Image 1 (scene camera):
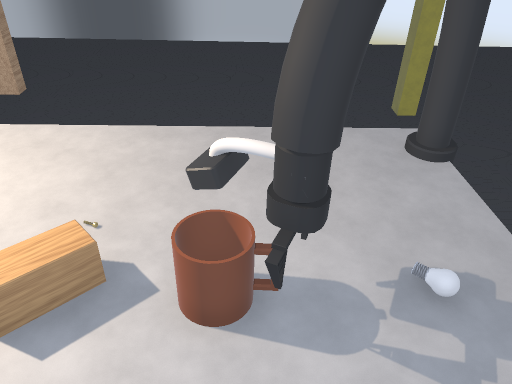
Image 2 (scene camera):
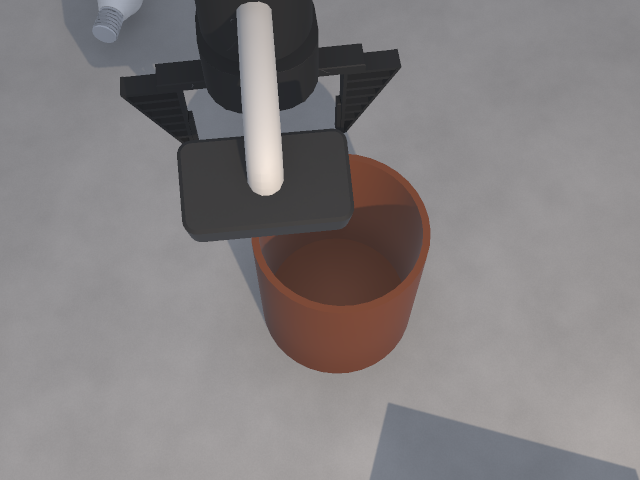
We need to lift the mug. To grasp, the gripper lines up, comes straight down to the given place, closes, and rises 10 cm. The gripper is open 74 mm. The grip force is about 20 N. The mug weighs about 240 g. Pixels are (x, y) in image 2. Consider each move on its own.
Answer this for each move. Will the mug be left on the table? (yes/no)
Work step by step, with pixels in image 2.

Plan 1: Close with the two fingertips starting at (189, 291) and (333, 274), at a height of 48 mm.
Way in: clear.
The fingers overlap it by 43 mm from their tips.
Width at the pads: 2 mm
Once gripped, the pads press on it head-on.
Weight: about 240 g
Center of mass: (332, 265), 39 mm horizontally from the middle of where it's gripped
The pads can hold that.
Answer: no

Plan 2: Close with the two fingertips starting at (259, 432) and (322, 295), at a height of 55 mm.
Way in: clear.
The fingers overlap it by 36 mm from their tips.
Width at the pads: 3 mm
Once gripped, the pads press on it head-on.
Weight: about 240 g
Center of mass: (332, 265), 44 mm horizontally from the middle of where it's gripped
The pads can hold that.
Answer: no

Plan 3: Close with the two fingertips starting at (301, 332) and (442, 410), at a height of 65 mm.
Way in: a finger hits the mug at (292, 300).
Answer: yes

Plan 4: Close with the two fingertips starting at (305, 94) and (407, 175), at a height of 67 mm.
Way in: clear.
Between the pads: nothing. They close 12 mm to the side of it.
Answer: yes

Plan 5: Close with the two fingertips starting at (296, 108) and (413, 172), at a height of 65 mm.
Way in: clear.
Between the pads: nothing. They close 15 mm to the side of it.
Answer: yes

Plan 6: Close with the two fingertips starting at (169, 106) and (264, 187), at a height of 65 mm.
Way in: a finger hits the mug at (275, 178).
Answer: yes
